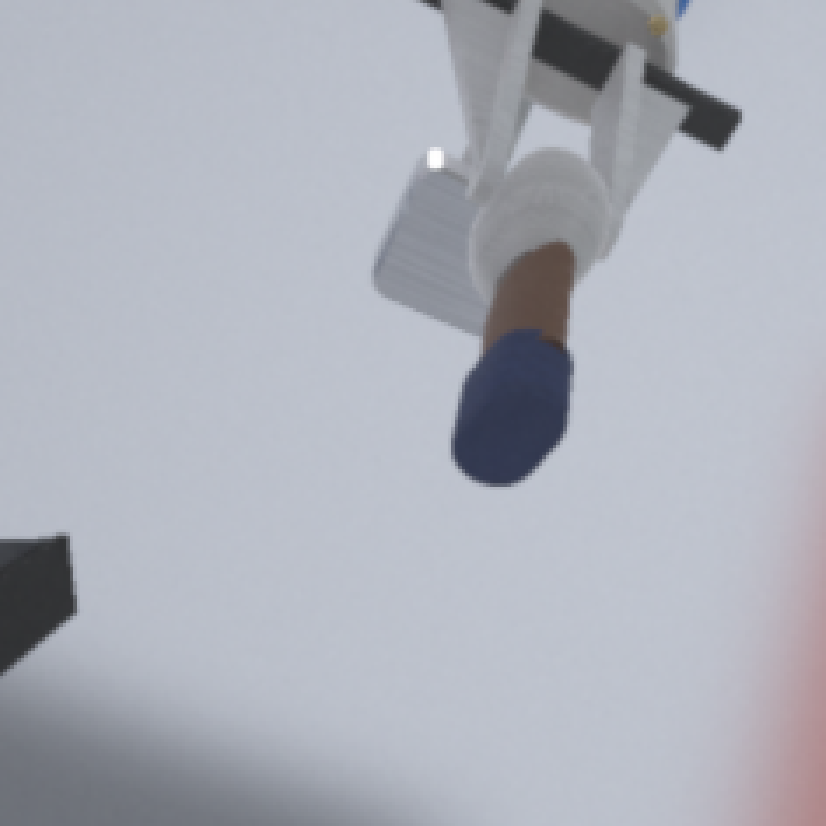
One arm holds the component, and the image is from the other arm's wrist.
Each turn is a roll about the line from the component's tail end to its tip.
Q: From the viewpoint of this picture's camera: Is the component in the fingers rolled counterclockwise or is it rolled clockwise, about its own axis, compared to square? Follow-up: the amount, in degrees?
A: 9° clockwise
